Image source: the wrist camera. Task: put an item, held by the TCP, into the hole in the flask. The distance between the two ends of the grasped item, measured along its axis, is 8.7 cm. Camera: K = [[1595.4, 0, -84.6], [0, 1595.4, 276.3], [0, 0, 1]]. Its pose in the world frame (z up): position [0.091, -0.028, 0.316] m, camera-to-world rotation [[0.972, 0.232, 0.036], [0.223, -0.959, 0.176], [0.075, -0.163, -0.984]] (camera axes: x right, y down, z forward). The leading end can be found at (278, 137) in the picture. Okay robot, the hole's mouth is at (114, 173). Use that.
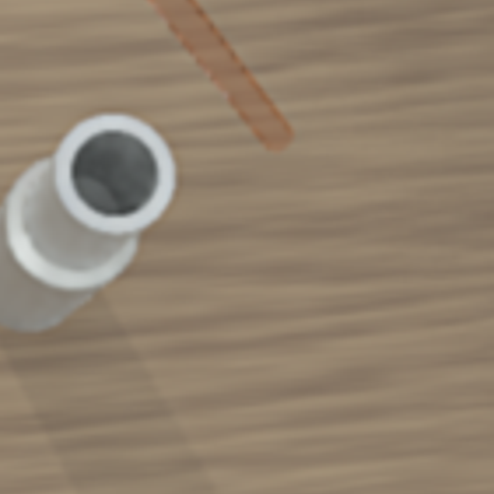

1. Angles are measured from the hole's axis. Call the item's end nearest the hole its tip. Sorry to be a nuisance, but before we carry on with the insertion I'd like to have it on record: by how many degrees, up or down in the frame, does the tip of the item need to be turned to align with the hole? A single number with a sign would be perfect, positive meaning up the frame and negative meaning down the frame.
+12°

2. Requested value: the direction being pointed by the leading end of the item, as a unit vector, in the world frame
[0.59, -0.07, -0.80]

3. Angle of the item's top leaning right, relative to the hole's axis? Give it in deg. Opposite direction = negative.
-34

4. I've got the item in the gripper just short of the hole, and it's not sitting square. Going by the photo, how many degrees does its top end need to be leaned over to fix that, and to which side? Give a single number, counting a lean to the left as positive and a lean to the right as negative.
-34°

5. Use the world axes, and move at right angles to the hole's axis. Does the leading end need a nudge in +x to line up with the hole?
no

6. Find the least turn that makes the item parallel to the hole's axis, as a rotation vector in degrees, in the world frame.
[5, 36, 0]

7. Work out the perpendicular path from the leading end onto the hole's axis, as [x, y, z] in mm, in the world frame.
[-16.8, -3.9, 0.0]
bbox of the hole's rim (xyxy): [70, 129, 159, 217]
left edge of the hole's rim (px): (70, 172)
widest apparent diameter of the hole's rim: 91 px
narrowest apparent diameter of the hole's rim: 87 px
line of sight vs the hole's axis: 17°
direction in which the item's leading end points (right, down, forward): [0.50, 0.34, 0.80]
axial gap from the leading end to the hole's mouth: 22.1 mm
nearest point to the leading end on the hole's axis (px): (148, 135)
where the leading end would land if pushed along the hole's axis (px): (232, 175)
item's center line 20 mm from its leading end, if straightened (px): (328, 95)
